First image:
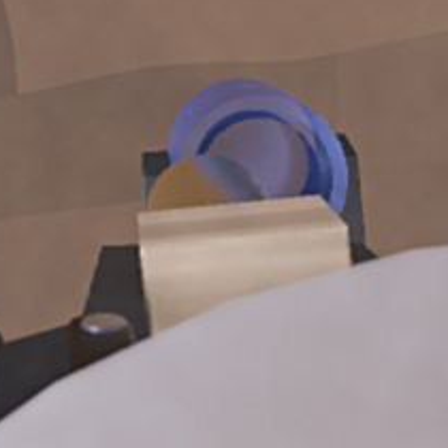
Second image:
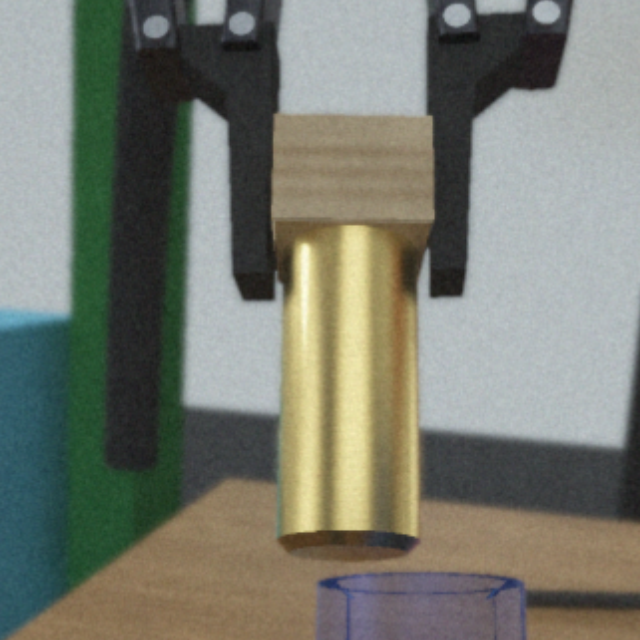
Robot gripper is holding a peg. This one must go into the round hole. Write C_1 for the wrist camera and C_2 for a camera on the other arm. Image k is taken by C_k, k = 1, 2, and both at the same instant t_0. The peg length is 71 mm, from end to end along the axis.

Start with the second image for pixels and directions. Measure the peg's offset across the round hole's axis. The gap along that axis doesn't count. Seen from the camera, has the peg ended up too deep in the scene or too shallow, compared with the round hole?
Too shallow
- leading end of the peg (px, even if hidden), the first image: (205, 212)
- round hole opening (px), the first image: (261, 180)
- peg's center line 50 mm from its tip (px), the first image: (235, 290)
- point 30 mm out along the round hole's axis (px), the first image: (286, 214)
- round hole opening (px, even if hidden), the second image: (420, 584)
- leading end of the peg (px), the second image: (348, 554)
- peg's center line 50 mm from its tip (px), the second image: (350, 263)
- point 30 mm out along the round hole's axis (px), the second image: (417, 407)
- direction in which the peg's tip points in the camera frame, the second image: [-0.01, 0.97, -0.24]
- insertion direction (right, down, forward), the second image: [-0.01, 0.97, -0.24]
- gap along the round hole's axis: 4.2 mm
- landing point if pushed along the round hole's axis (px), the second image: (348, 580)
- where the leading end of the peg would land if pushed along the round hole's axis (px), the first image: (203, 207)

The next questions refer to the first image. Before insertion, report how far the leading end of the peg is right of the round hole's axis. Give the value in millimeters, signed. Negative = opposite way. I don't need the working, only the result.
-11.3

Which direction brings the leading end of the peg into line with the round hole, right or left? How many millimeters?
right, 11.3 mm
